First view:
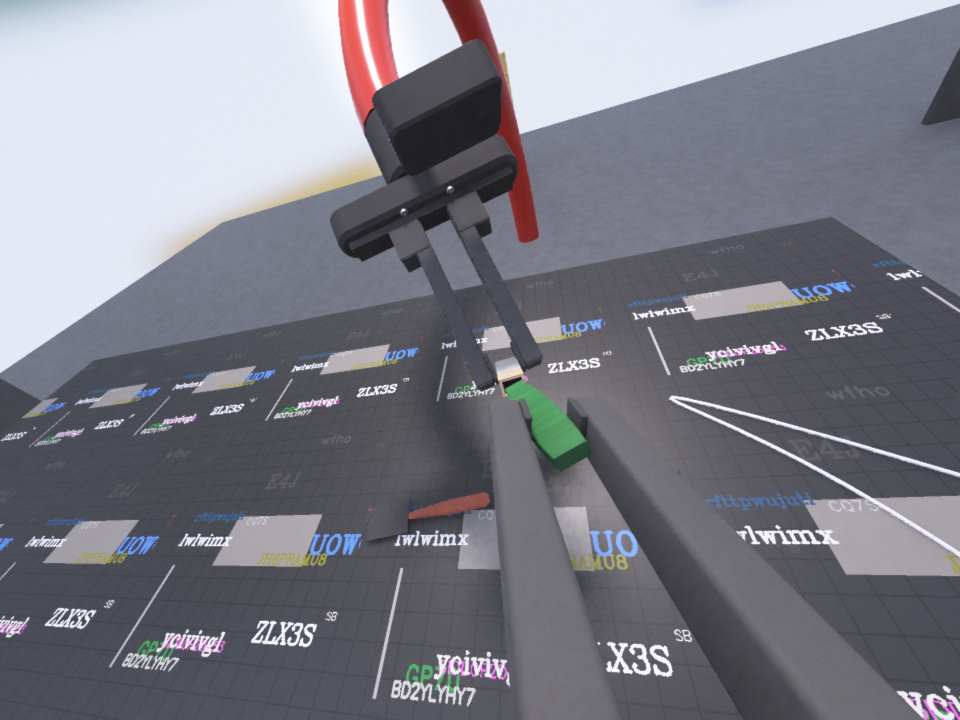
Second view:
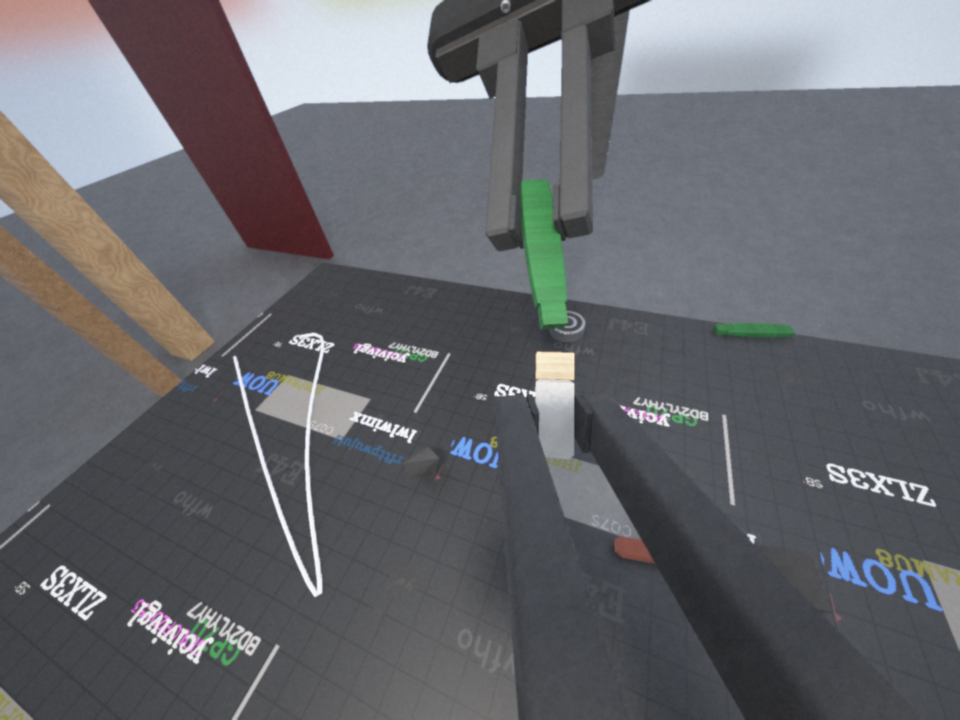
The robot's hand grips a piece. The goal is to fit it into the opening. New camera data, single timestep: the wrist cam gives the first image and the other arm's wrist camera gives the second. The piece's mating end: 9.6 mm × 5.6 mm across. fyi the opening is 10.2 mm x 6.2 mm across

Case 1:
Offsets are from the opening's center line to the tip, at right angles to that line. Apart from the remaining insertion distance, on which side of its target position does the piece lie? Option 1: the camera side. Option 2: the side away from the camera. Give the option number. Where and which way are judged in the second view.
1
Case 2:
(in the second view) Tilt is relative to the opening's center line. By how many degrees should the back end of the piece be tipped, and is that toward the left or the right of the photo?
8.3°, toward the right.
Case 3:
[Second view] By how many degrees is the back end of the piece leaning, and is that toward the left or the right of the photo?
8.3°, toward the left.
